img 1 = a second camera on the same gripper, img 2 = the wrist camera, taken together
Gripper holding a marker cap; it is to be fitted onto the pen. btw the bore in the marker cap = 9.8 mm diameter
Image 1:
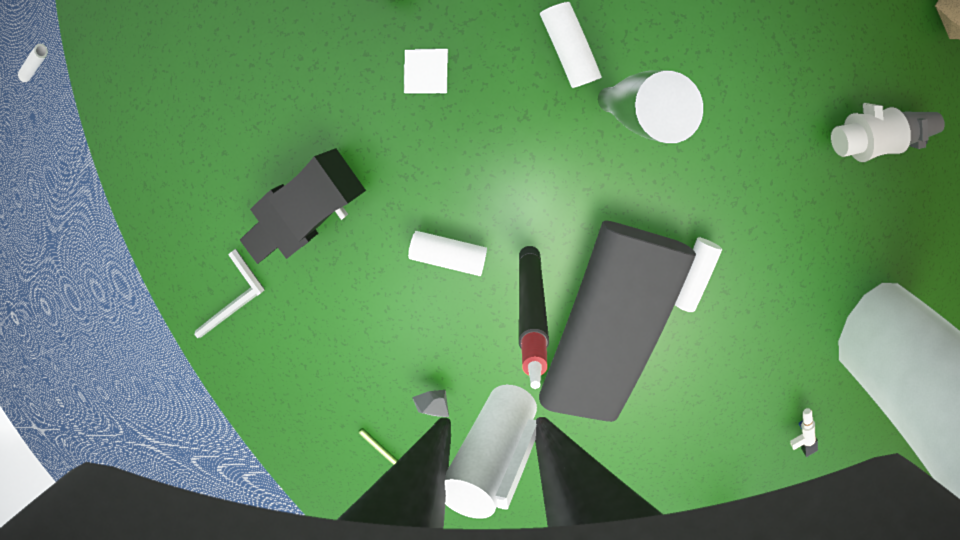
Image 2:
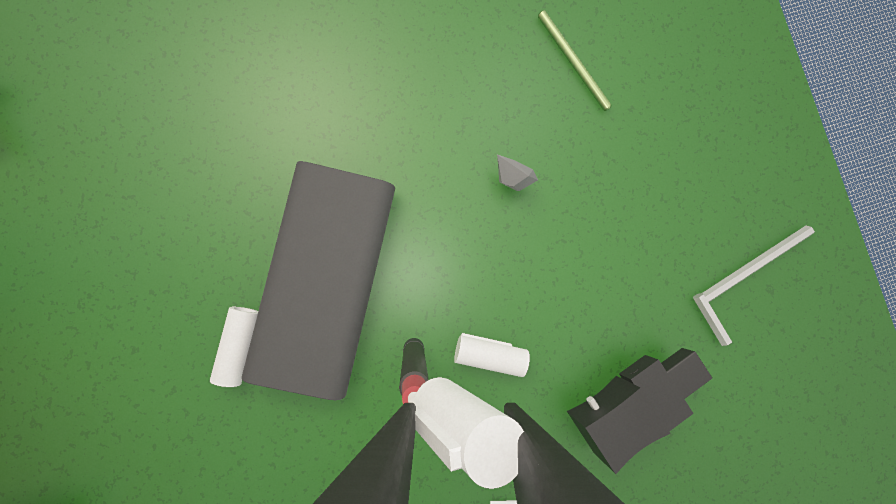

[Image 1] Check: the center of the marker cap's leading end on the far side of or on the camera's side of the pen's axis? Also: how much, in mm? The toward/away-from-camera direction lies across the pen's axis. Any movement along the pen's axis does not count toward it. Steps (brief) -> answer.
Image 1: leading end at x=513, y=403, pen at x=535, y=384
Image 2: leading end at x=437, y=403, pen at x=414, y=407
Let g be the gap along the axis, d the offset away from image 1's camera, and s the offset to the right in image 1
s ≈ -6.2 mm
In image 1 it looks 4.9 mm out along the axis: 0.63 g + 0.78 d + 0.03 s = 4.9
In image 2 it looks -0.9 mm out along the axis: 0.29 g - 0.96 d + 0.03 s = -0.9
Solving: g = 5.2 mm, d = 2.3 mm
=> 2.3 mm to the far side

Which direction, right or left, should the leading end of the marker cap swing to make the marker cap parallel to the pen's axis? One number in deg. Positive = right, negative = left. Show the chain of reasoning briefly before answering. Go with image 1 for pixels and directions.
Leading end at x=513, y=403
30 mm back along its center line: x=473, y=484
If it were straight, that would be at x=509, y=489
The difference has a component of 36.7 px left
At about 4.47 px/mm, that's 36.7 / 4.47 = 8.2 mm
Its rear end leans asin(8.2 / 30) = 16° that way, so its leading end points right
=> -16

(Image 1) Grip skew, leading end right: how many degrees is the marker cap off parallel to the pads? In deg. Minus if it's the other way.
21

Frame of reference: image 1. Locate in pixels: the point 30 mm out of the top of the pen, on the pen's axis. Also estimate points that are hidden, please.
x=537, y=466

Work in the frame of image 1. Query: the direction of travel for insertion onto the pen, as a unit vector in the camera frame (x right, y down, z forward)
[0.08, -0.41, 0.91]

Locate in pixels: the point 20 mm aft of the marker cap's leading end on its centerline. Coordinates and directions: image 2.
x=466, y=427

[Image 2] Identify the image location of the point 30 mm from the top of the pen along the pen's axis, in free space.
x=415, y=451

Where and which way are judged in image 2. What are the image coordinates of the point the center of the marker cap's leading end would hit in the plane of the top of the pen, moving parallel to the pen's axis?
x=436, y=397

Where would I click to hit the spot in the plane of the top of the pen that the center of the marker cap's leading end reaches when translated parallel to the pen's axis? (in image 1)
x=513, y=391
